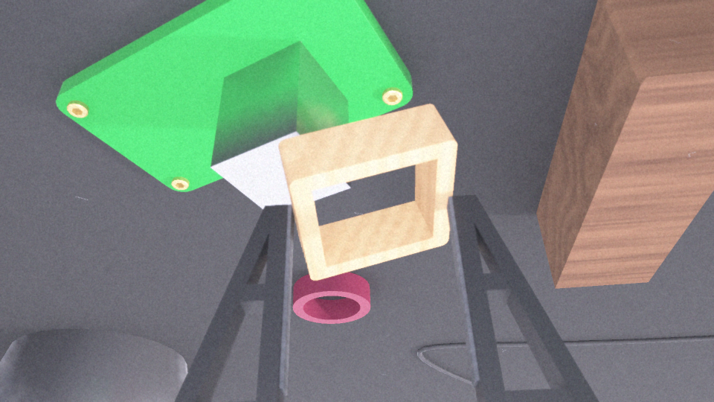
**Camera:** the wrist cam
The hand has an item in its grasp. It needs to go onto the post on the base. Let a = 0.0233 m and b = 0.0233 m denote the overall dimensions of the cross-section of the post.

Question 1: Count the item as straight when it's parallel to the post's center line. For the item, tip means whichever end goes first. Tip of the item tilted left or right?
Left
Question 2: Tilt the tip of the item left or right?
Right
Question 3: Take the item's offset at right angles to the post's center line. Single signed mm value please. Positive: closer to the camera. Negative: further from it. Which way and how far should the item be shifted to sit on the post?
-10.7
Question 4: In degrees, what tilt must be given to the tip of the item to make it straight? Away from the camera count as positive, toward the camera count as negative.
-8°
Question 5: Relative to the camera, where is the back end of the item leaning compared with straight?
Toward the camera
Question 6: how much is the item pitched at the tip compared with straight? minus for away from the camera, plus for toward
-8°
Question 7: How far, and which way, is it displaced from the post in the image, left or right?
17.6 mm right
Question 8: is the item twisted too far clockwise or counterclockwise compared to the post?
clockwise
